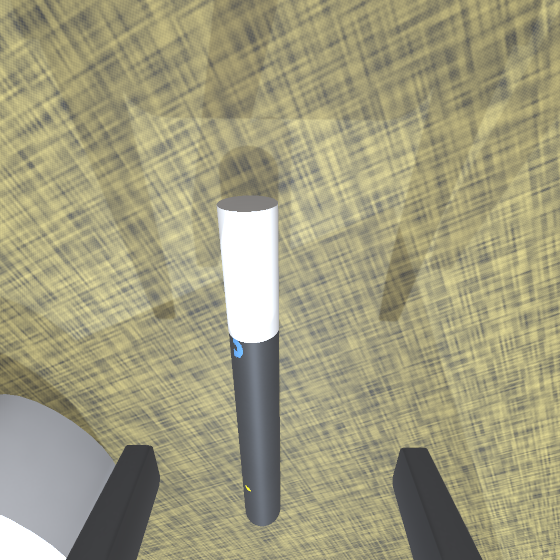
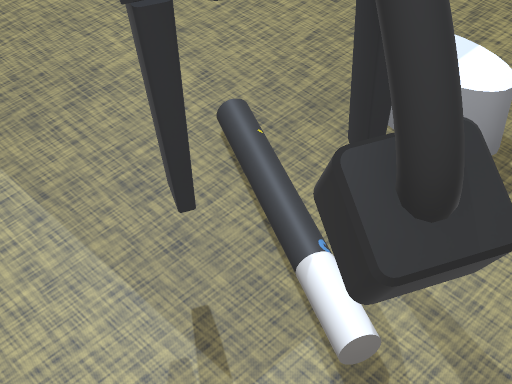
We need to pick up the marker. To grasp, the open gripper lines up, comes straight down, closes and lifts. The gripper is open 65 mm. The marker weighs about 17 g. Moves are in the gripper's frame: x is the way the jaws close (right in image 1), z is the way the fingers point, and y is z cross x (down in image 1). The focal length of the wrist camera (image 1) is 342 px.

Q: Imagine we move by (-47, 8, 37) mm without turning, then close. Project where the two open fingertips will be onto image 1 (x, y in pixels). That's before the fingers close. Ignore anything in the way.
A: (66, 383) and (239, 385)

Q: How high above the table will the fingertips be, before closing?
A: 2 mm

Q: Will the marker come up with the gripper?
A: No.

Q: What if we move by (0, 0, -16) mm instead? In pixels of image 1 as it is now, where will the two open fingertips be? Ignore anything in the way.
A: (134, 527) and (416, 529)

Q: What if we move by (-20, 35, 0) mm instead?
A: (112, 530) and (316, 532)
